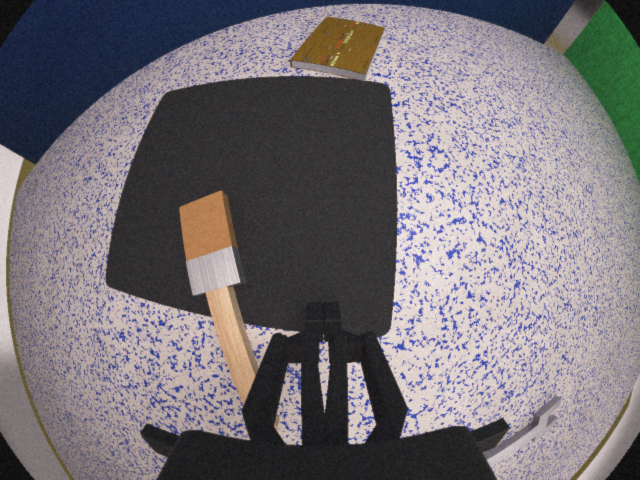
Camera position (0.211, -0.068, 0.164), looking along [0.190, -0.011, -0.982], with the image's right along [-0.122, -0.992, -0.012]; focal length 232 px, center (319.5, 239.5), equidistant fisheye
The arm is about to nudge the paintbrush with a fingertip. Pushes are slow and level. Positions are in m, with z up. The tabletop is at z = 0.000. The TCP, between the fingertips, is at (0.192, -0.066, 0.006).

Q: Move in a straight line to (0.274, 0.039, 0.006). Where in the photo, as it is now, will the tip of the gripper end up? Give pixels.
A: (181, 217)

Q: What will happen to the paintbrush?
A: It slides, and turns counterclockwise by about 25° (seen from above).

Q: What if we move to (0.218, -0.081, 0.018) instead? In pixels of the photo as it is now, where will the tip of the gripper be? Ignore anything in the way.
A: (340, 271)

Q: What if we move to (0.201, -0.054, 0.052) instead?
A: (295, 309)
